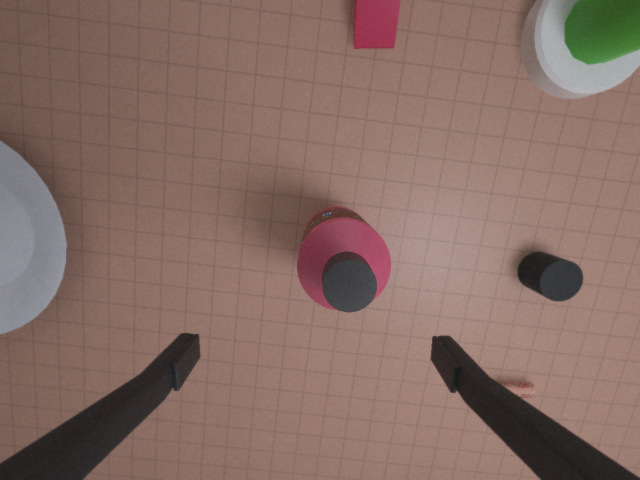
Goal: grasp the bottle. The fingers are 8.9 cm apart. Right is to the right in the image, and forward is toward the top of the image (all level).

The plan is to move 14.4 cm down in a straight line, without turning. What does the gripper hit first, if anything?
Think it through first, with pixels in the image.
Path of the gripper's tip: [315, 346] to [317, 256]
Height above the table: 16.9 cm to 2.5 cm
After 8.2 cm, a finger hits the bottle at [388, 274].
Answer: The bottle
